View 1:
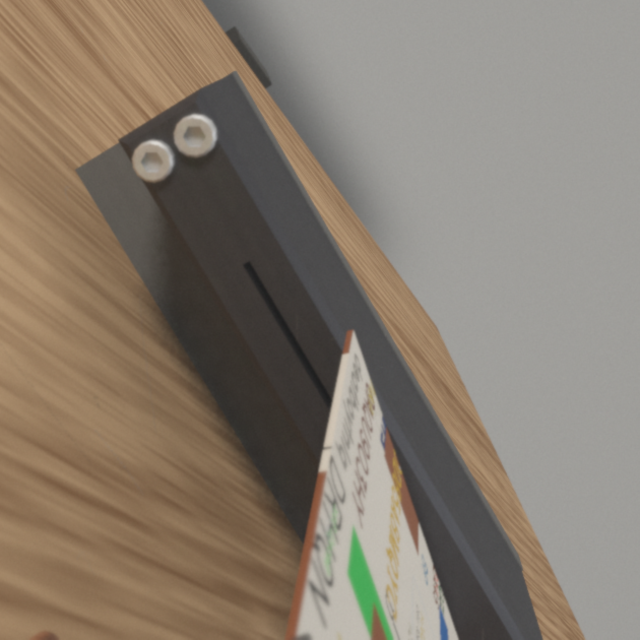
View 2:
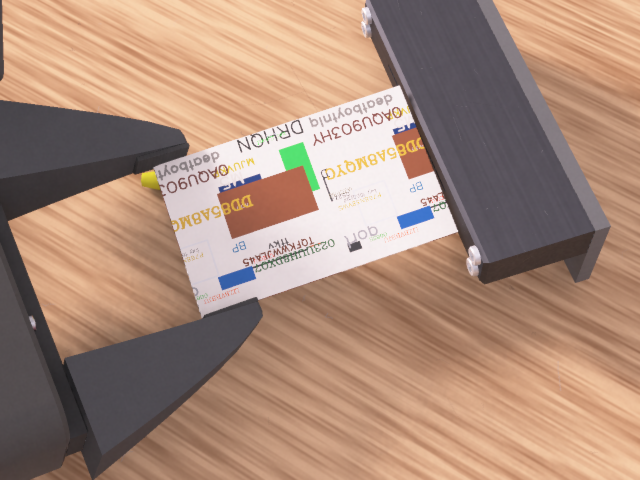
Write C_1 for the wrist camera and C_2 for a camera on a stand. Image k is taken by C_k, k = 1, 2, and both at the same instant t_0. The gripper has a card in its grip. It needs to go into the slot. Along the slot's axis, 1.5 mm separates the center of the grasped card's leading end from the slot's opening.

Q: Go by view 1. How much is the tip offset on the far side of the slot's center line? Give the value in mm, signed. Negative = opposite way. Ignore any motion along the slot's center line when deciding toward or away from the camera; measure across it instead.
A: 12

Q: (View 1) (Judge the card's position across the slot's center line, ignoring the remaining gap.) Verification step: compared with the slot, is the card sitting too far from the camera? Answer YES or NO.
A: YES

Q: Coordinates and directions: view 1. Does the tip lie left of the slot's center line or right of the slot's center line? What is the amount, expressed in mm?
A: 10 mm right

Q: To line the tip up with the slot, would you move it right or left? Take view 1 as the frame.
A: Left

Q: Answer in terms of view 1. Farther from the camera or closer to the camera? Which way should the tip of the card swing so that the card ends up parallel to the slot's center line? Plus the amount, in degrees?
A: 2° farther

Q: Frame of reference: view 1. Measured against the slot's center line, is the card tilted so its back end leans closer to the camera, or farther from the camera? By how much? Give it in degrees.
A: 2° farther

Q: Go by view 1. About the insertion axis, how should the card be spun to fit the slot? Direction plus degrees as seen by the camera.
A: CCW 11°

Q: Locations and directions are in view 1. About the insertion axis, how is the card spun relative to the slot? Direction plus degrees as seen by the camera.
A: CW 11°

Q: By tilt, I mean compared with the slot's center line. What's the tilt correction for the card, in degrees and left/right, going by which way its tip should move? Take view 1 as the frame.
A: 4° left
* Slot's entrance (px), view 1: (335, 413)
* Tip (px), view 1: (405, 491)
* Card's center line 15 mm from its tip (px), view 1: (403, 551)
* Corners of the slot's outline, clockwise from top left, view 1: (246, 270), (253, 267), (422, 552), (415, 554)
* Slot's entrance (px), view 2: (415, 126)
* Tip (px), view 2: (428, 157)
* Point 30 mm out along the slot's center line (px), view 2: (331, 150)
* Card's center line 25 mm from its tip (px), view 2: (356, 181)
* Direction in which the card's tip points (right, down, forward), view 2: [0.94, -0.32, 0.07]
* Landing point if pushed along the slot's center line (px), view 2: (432, 156)
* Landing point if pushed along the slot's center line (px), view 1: (404, 486)

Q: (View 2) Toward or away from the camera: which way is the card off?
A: Toward the camera

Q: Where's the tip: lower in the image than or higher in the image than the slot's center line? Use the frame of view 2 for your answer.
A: Lower
